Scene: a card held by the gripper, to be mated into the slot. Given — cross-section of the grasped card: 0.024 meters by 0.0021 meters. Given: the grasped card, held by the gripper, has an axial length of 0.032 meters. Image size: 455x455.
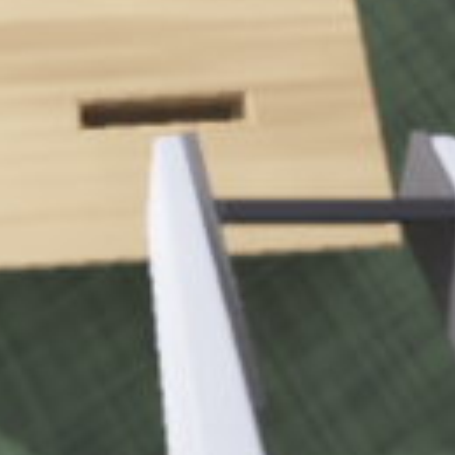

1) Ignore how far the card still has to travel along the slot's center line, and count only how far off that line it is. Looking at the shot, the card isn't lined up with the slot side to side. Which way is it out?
Right

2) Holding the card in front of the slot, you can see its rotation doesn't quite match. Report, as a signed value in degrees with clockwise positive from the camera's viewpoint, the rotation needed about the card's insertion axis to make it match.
-3.1 degrees

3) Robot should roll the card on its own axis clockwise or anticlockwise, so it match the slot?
anticlockwise

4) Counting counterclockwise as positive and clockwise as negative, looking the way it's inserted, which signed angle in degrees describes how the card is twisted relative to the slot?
-3.1°

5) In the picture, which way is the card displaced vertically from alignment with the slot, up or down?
Down

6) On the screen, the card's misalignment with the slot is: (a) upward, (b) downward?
(b) downward
